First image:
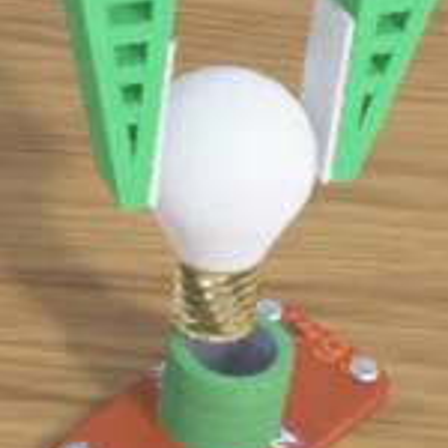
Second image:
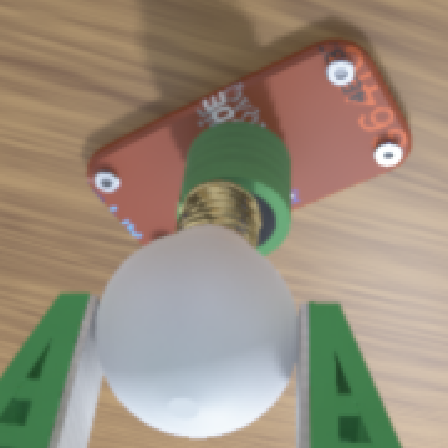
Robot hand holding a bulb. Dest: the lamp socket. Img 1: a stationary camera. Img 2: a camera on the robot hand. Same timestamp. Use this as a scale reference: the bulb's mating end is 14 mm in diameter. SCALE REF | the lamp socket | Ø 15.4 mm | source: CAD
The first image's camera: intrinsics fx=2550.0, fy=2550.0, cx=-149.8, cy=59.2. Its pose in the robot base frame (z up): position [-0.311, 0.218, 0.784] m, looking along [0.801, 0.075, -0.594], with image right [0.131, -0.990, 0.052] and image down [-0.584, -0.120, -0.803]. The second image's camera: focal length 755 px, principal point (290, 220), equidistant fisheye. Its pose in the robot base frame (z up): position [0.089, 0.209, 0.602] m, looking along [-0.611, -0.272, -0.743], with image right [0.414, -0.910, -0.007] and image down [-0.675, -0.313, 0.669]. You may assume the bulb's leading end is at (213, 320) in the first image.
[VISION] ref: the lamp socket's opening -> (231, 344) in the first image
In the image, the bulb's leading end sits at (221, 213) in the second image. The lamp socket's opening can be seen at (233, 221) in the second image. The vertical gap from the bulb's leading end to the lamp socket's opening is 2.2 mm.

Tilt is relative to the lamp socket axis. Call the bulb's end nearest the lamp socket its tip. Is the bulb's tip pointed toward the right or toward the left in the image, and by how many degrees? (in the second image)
Toward the right, 2.6°
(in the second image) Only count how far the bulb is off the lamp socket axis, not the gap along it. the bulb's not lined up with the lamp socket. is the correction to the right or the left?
to the right
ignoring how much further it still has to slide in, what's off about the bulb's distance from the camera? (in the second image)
it's too close
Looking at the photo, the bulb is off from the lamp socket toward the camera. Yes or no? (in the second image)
Yes
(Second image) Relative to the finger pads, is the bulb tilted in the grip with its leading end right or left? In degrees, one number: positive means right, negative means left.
1.6
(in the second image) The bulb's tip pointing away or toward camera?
away
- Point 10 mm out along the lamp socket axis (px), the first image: (240, 298)
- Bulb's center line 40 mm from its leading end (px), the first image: (227, 107)
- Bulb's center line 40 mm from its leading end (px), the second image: (188, 379)
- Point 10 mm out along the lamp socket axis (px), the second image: (229, 261)
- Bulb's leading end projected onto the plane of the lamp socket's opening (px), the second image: (222, 204)
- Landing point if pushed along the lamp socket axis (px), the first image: (212, 330)
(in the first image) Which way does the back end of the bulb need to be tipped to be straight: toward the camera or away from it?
The back end needs to be tipped toward the camera.
